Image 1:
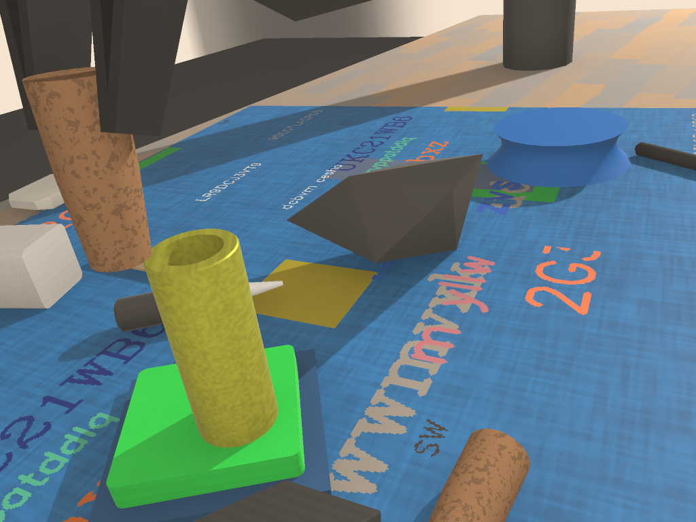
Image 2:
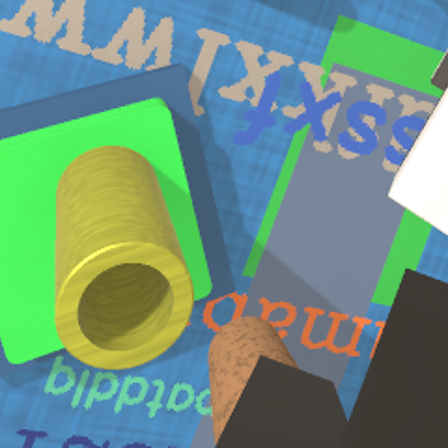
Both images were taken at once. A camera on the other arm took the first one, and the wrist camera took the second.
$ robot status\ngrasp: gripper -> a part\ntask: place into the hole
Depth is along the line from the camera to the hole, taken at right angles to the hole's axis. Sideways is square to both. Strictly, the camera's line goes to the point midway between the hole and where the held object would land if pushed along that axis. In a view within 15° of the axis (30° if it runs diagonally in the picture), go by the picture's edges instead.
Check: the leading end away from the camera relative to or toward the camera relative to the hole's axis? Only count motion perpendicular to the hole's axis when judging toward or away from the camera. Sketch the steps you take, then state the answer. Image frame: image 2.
Image 2: leading end at (244, 351), hole at (126, 307)
Image 1: leading end at (121, 258), hole at (191, 249)
Let g be the gap along the axis, d the offset away from image 2's camera, and s the offset to the right in image 2
s ≈ 16.3 mm
In image 2 it looks 11.9 mm out along the axis: 0.47 g + 0.87 d - 0.1 s = 11.9
In image 1 it looks 1.8 mm out along the axis: 0.91 g + 0.08 d - 0.41 s = 1.8
Solving: g = 8.4 mm, d = 11.0 mm
So: Away

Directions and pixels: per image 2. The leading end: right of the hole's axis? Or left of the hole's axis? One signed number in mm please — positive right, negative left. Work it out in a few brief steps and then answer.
Leading end at (244, 351), hole at (126, 307)
Gap along the axis ≈ 8.4 mm
Pushed straight in, it lands at (234, 326)
Its miss has a component of 98.9 px right
Scale that way ≈ 6.06 px/mm
Offset = 98.9 / 6.06 = 16.3 mm
So: 16.3

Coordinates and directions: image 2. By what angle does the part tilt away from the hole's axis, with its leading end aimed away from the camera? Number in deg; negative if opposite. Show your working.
Leading end at (244, 351)
10 mm back along its center line: (255, 384)
If it were straight, that would be at (258, 386)
The difference has a component of 2.9 px toward the camera
At about 5.63 px/mm, that's 2.9 / 5.63 = 0.5 mm
Its rear end leans asin(0.5 / 10) = 3° that way, so its leading end points away from the camera
So: 3

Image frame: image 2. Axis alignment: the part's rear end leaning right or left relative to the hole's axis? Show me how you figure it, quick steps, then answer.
Leading end at (244, 351)
10 mm back along its center line: (255, 384)
If it were straight, that would be at (258, 386)
The difference has a component of 2.9 px left
At about 6.61 px/mm, that's 2.9 / 6.61 = 0.4 mm
Its rear end leans asin(0.4 / 10) = 2° that way, so its leading end points right
So: Left
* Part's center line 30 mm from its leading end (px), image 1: (82, 113)
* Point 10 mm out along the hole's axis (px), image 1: (180, 211)
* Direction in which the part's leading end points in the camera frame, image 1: [0.07, 0.89, 0.44]
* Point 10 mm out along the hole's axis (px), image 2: (131, 338)
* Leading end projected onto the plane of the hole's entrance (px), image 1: (133, 292)
